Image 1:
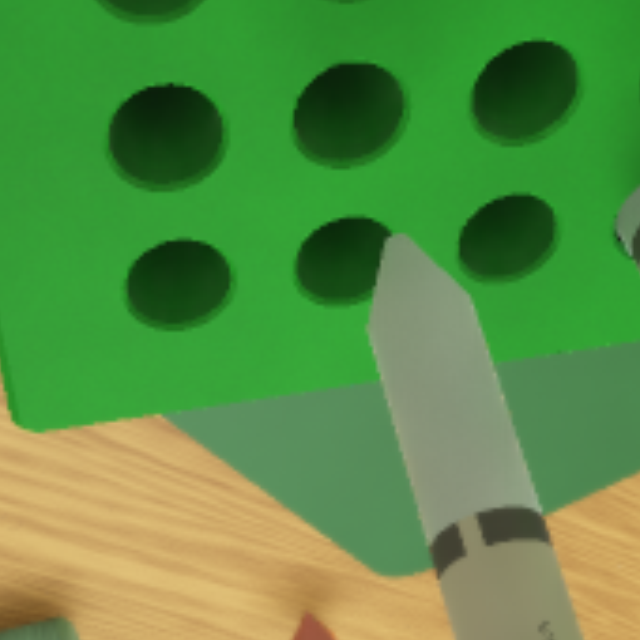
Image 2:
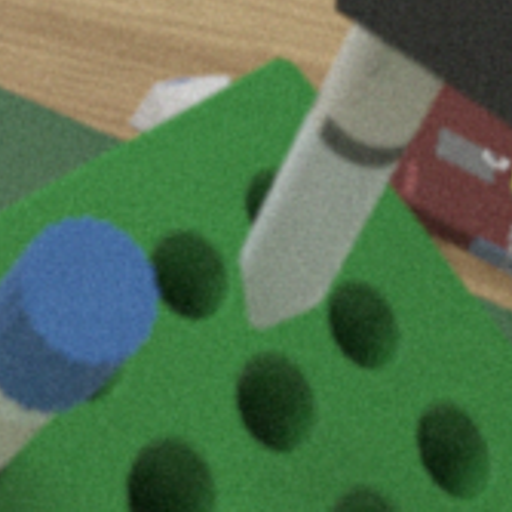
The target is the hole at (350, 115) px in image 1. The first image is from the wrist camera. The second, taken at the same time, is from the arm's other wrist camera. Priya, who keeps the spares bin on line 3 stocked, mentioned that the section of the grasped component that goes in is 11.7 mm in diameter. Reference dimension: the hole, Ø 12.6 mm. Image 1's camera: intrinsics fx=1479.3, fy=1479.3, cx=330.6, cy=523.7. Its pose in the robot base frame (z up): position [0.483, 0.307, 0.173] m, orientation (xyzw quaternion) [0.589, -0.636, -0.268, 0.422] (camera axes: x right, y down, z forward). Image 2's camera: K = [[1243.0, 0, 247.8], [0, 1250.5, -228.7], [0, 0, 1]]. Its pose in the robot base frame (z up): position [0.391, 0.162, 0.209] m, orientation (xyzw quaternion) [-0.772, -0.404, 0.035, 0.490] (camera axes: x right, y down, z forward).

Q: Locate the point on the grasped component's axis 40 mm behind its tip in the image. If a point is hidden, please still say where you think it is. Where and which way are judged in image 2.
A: [365, 115]
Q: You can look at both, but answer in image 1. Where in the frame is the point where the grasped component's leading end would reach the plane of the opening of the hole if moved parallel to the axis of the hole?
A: [373, 185]
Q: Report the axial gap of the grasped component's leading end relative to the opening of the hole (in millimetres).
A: 10.8 mm
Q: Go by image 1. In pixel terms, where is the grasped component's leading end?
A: [397, 242]
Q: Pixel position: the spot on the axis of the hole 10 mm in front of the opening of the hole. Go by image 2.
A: [314, 373]
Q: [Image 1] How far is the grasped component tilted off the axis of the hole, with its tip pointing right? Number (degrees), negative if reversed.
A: 5
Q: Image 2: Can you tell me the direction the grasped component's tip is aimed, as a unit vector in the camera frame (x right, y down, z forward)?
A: [-0.31, 0.81, 0.49]
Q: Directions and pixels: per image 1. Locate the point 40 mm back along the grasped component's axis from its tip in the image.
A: [493, 556]
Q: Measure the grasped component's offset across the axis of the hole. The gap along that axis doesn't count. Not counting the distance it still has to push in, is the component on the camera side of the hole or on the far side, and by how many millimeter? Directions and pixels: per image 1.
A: On the far side, 10.1 mm.
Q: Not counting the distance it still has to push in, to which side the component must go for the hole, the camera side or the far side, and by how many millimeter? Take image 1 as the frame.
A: To the camera side, 10.1 mm.
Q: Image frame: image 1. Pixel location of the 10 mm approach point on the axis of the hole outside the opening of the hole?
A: [372, 168]
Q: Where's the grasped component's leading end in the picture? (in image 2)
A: [258, 318]
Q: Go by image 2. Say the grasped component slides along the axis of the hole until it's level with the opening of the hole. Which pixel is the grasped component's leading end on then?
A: [223, 350]
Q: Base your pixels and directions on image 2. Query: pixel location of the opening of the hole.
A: [279, 402]
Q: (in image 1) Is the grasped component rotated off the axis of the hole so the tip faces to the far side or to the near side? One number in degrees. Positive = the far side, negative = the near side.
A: -12
